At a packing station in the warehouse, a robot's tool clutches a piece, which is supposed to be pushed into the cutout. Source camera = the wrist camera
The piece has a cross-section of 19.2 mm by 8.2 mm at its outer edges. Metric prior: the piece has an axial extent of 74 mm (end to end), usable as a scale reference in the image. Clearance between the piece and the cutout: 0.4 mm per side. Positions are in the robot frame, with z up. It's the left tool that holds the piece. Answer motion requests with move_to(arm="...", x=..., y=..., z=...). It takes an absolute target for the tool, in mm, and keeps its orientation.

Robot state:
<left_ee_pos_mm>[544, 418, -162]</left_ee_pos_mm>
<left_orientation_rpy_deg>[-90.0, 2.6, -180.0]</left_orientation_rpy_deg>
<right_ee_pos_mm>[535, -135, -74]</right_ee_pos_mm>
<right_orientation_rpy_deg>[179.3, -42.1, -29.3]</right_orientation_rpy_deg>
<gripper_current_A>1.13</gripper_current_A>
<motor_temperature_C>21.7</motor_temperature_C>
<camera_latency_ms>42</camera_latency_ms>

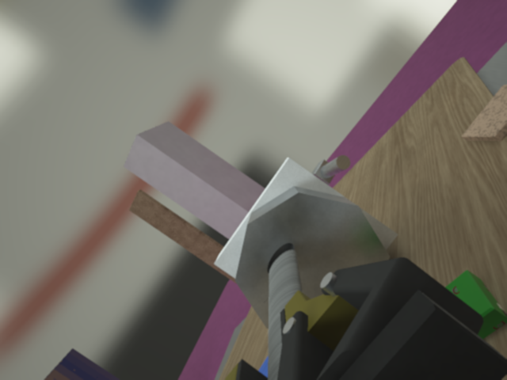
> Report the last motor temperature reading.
21.7 C
